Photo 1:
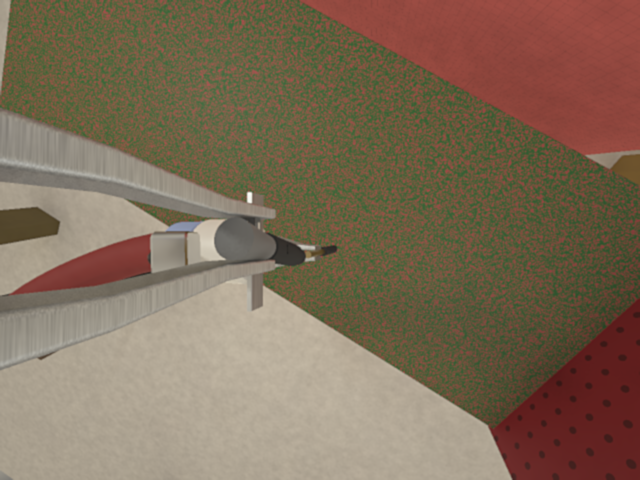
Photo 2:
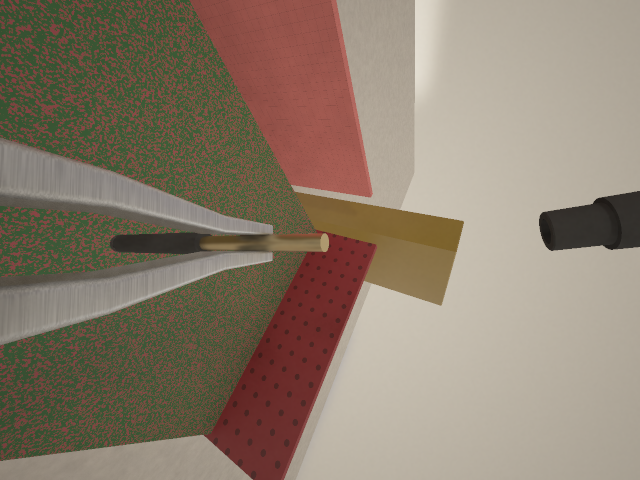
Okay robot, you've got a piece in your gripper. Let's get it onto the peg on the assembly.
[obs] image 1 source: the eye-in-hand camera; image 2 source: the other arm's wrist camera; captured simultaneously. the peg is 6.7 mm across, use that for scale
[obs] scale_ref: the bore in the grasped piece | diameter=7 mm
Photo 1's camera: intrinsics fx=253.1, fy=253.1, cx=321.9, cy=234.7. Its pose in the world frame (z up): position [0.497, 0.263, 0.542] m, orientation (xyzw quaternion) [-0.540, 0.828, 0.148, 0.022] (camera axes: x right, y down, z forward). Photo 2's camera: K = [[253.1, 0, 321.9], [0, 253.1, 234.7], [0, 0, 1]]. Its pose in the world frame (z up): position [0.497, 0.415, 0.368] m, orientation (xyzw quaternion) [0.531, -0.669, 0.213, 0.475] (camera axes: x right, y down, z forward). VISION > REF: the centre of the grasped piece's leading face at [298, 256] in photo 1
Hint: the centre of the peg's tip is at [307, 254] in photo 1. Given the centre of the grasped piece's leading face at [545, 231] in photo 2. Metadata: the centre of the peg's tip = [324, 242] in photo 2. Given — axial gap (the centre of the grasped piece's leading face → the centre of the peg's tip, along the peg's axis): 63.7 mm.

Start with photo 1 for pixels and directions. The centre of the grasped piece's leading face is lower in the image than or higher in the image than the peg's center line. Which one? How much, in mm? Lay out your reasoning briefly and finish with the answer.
Leading end at [298, 256], peg at [307, 254]
Gap along the axis ≈ 63.7 mm
Pushed straight on, it lands at [319, 251]
Its miss has a component of 3.1 px toward the top of the picture
Scale that way ≈ 1.1 px/mm
Offset = 3.1 / 1.1 = 2.8 mm
Final answer: higher, 2.8 mm
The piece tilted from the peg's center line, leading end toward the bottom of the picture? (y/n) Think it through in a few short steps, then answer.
Leading end at [298, 256]
50 mm back along its center line: [267, 247]
If it were straight, that would be at [265, 263]
The difference has a component of 15.8 px toward the top of the picture
At about 2.15 px/mm, that's 15.8 / 2.15 = 7.3 mm
Its back end leans asin(7.3 / 50) = 8° that way, so its leading end points toward the bottom of the picture
Final answer: yes
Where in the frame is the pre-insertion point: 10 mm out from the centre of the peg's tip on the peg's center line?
[304, 255]
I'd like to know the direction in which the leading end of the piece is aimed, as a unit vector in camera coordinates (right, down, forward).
[0.19, 0.16, 0.97]
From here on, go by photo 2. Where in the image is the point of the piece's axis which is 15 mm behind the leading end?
[622, 221]
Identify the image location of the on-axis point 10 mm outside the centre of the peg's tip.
[350, 242]
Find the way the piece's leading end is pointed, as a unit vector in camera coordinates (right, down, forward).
[-0.88, 0.16, 0.45]
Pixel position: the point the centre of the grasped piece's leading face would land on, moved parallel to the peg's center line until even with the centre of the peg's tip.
[337, 235]
